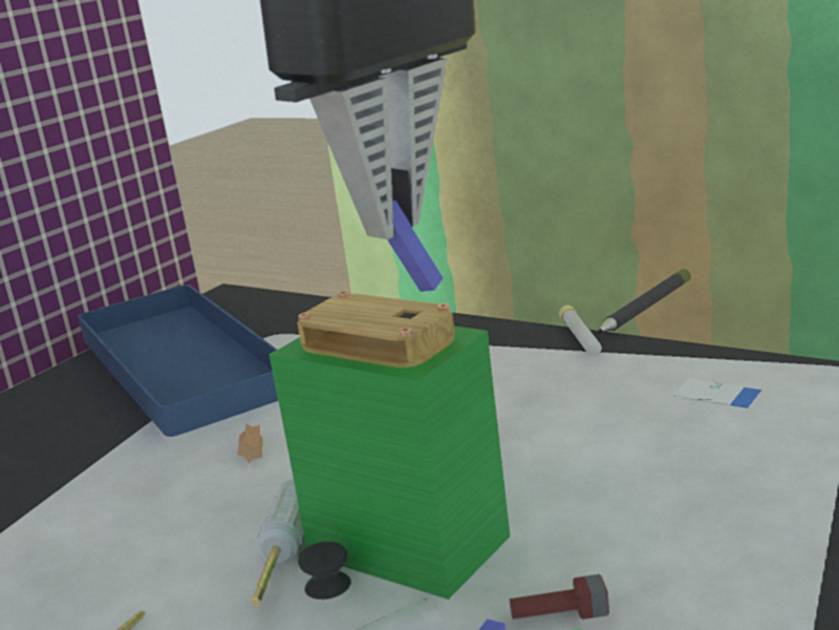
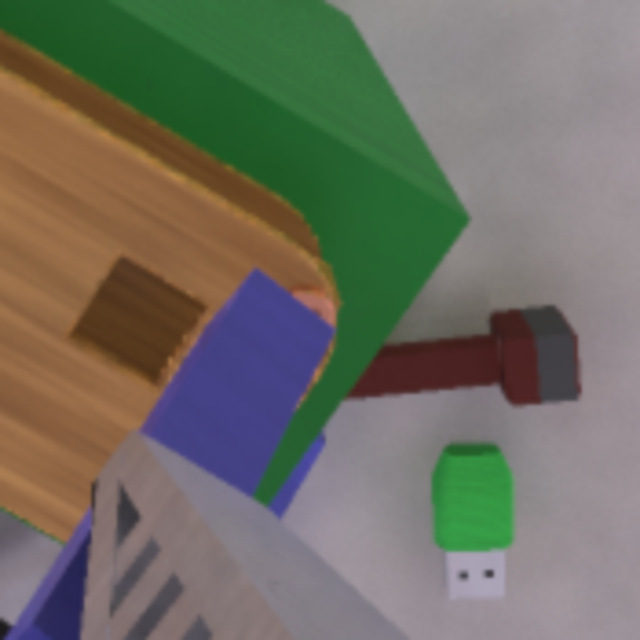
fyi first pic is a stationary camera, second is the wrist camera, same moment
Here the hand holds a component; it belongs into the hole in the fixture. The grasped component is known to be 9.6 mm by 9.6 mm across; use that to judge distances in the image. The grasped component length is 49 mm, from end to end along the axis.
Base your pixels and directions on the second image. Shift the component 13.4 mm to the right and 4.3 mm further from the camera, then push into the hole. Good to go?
Not yet. That move goes the wrong way. Tilt the component's back end 21° to the right and 11° nearer to the camera, pivoting on its leading end. Twist it 2° anticlockwise, as seen from its back end. Move the component 13.4 mm to the left and 4.3 mm further from the camera. Then slide it straight in.
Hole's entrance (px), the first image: (407, 313)
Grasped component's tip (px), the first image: (431, 285)
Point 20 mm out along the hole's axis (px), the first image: (402, 275)
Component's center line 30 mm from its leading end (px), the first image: (402, 238)
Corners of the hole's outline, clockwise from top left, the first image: (392, 316), (405, 308), (423, 310), (410, 318)
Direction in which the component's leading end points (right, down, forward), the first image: [0.48, 0.74, 0.47]
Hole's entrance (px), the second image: (138, 322)
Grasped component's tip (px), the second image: (269, 327)
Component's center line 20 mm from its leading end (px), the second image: (198, 451)
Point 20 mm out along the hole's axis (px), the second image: (132, 407)
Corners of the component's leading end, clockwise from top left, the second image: (255, 266), (336, 329), (282, 386), (205, 326)
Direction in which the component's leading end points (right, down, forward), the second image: [0.42, -0.39, 0.82]
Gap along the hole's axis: 11.9 mm
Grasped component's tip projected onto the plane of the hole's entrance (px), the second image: (262, 282)
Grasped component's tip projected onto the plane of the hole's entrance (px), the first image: (434, 307)
